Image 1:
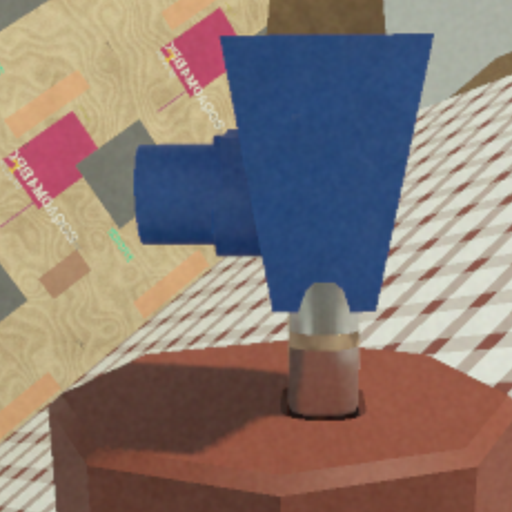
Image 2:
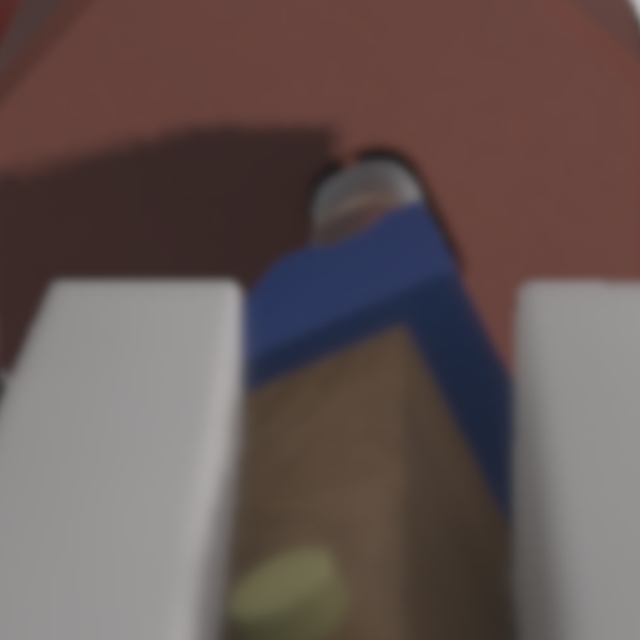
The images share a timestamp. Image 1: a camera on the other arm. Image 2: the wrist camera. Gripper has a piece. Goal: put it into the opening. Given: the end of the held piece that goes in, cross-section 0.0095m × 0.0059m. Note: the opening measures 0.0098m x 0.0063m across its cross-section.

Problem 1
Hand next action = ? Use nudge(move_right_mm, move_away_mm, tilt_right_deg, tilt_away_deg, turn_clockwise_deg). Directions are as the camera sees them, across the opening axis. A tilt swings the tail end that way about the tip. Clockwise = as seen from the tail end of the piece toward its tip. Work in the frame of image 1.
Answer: nudge(0.0, 0.1, 0, 0, 0)
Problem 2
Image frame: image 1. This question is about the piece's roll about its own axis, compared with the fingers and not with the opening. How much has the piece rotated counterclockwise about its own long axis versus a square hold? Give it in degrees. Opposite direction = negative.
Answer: 26
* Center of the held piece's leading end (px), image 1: (322, 399)
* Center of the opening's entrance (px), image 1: (322, 401)
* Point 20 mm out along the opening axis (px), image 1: (325, 163)
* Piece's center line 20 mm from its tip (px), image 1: (323, 161)
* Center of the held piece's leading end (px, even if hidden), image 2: (385, 236)
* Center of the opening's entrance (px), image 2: (384, 233)
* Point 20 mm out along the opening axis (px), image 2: (383, 383)
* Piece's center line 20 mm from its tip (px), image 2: (381, 387)
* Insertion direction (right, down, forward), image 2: [0.01, -0.27, 0.96]
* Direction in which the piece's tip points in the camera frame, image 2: [0.01, -0.27, 0.96]
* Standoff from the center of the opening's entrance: 0 mm
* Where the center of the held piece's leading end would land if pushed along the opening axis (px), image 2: (385, 235)
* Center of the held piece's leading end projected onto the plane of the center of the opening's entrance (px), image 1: (322, 401)
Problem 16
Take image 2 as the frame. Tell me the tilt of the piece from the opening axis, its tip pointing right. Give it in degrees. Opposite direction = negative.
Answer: 0
